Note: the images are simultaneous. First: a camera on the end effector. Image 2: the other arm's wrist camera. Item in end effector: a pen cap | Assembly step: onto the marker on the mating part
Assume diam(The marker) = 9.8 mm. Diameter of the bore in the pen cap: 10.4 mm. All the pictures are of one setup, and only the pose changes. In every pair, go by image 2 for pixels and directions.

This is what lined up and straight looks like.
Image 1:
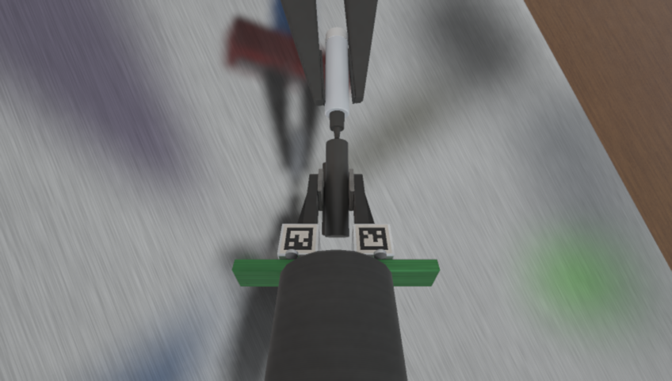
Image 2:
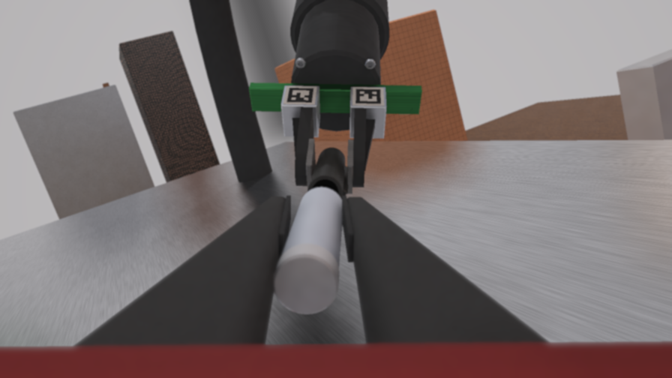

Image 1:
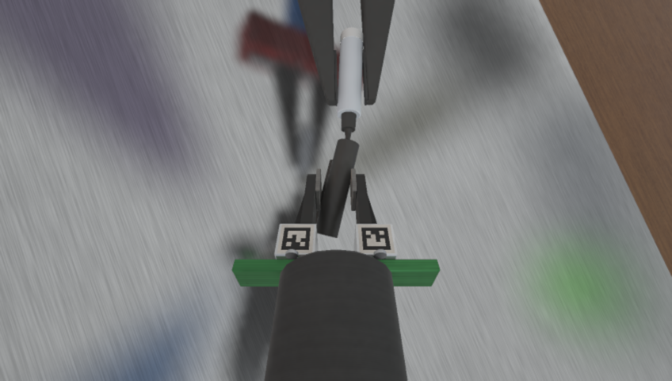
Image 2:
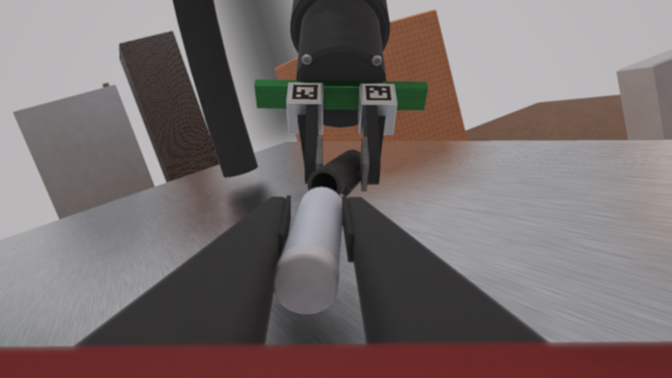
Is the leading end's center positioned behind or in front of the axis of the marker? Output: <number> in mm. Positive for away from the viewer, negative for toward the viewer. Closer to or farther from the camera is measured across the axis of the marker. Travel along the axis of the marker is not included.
-2

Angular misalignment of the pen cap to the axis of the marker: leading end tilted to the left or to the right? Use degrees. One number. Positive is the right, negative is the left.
-11

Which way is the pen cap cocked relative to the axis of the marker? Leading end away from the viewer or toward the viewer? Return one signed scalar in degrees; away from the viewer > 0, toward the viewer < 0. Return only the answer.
-1

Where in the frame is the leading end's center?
(324, 186)

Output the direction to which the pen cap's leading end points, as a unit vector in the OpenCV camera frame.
[-0.23, 0.20, -0.95]

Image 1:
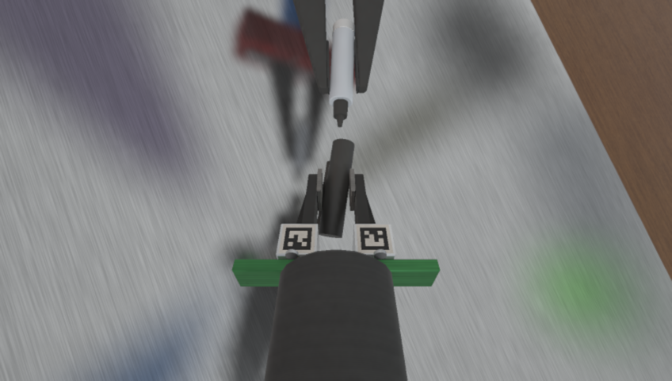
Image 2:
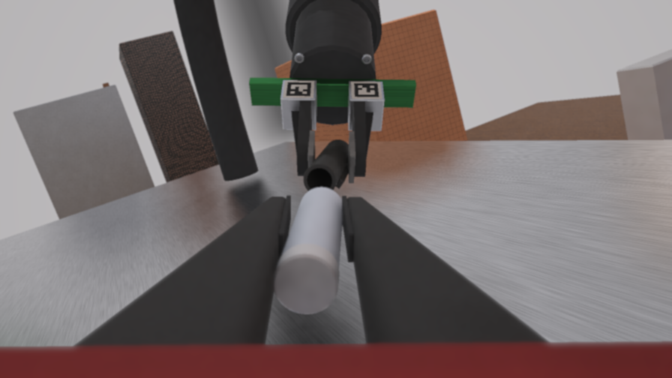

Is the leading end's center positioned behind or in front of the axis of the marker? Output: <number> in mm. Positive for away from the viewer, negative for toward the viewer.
-1

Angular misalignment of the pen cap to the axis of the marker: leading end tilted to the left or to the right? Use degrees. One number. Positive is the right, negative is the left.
-6

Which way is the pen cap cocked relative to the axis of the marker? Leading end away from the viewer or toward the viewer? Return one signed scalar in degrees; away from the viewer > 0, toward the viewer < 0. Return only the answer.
2

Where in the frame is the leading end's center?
(319, 180)

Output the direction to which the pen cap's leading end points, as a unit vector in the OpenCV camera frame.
[-0.14, 0.27, -0.95]

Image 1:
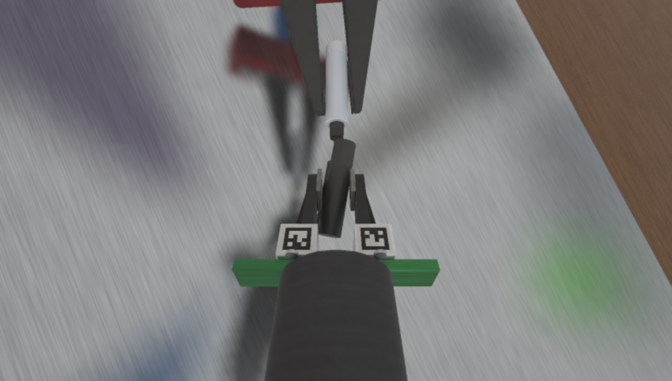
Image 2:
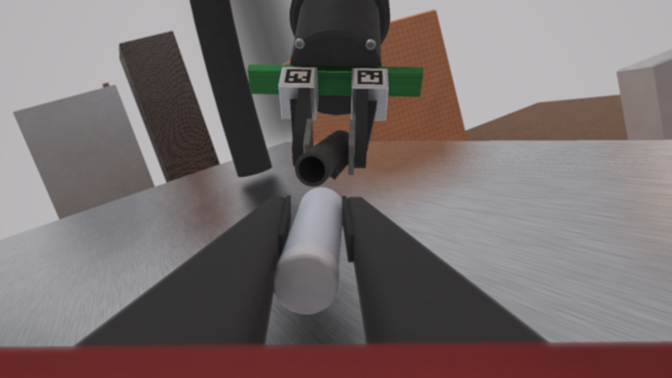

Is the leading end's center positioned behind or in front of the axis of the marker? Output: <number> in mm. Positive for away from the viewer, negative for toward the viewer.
-8

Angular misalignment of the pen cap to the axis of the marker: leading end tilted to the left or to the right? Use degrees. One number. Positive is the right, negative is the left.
-9

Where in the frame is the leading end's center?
(311, 169)

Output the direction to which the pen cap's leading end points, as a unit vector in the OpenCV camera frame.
[-0.21, 0.26, -0.94]

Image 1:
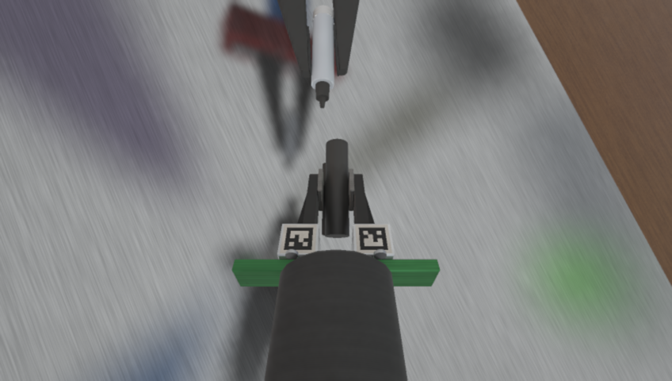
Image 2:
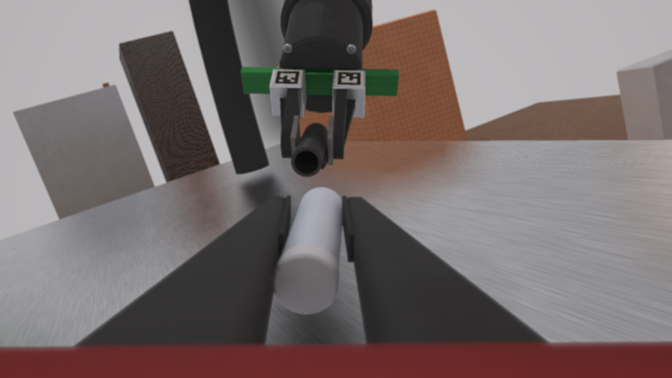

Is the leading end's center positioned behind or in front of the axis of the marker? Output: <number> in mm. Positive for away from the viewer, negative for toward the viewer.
-3

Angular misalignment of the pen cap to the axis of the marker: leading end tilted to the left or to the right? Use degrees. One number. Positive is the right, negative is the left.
1

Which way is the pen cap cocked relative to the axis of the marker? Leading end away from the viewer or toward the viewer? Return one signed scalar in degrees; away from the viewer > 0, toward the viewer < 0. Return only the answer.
2

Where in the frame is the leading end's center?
(306, 162)

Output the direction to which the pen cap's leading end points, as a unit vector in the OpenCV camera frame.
[-0.04, 0.31, -0.95]
